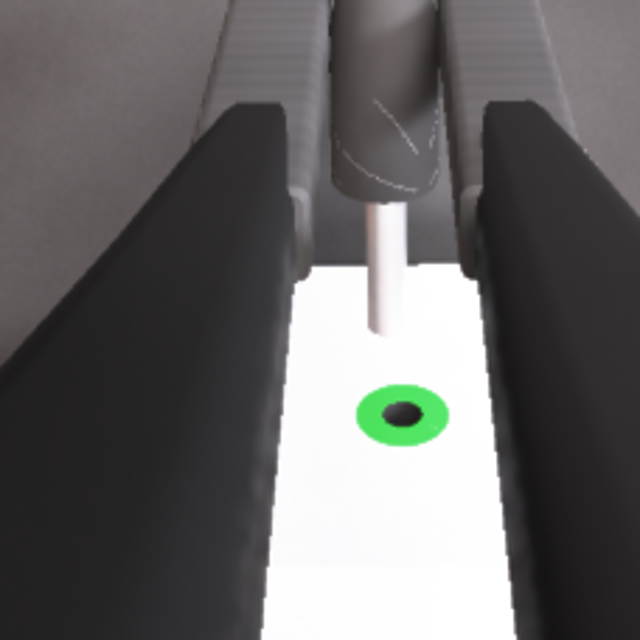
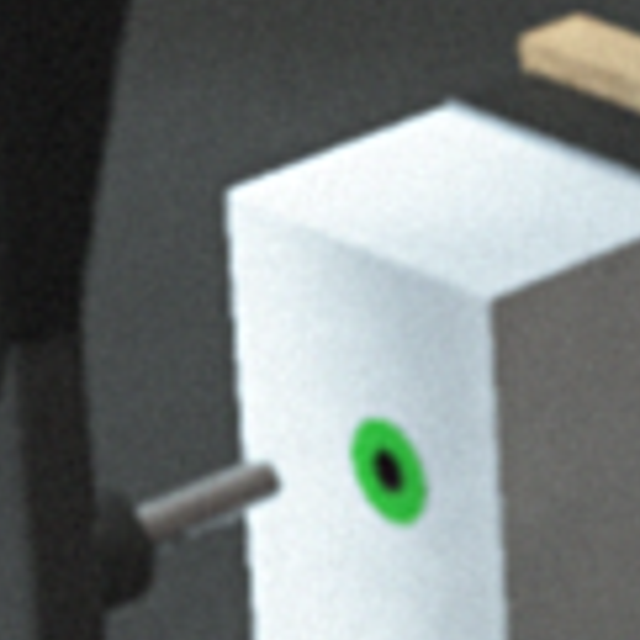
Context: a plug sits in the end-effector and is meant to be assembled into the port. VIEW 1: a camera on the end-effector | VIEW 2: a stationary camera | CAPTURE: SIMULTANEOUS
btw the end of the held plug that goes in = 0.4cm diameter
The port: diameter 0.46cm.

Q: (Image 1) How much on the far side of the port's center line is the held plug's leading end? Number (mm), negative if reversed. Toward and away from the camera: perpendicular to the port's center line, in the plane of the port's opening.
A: -5
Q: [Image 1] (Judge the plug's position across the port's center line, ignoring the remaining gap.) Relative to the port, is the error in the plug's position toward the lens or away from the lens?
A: Toward the lens
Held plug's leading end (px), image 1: x=386, y=329
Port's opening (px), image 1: x=402, y=414
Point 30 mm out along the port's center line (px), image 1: x=401, y=174
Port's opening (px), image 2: x=388, y=471
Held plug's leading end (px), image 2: x=272, y=476
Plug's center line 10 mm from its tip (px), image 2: x=186, y=513
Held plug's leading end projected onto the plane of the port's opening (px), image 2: x=398, y=423
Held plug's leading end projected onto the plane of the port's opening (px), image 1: x=386, y=448
